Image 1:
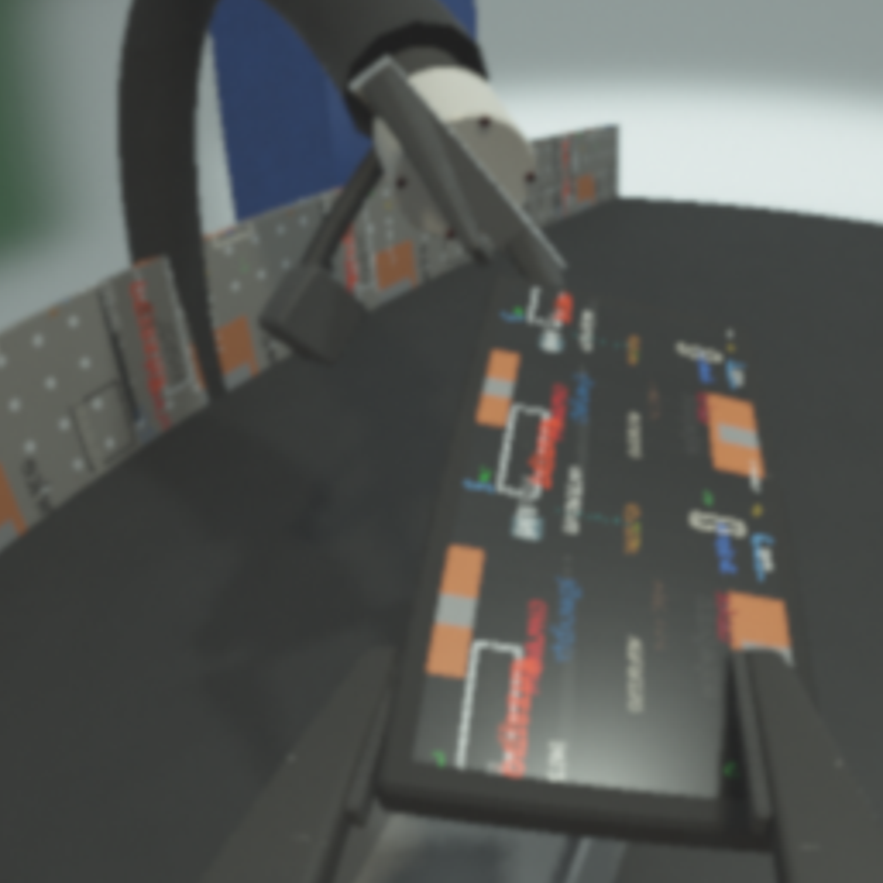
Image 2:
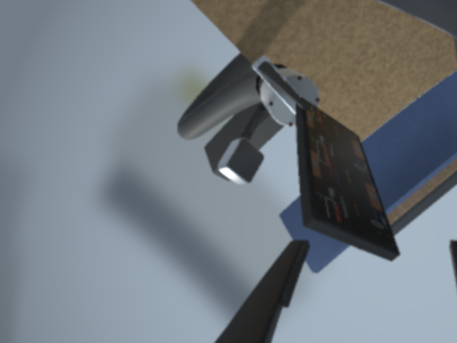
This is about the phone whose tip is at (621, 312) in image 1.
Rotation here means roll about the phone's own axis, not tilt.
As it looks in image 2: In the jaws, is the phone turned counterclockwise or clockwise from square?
counterclockwise
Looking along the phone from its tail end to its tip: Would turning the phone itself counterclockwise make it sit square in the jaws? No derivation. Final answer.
yes
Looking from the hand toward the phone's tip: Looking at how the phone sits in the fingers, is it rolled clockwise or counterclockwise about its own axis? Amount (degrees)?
clockwise, 15 degrees
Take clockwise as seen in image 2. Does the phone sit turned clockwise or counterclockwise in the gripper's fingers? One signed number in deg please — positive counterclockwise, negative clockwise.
15
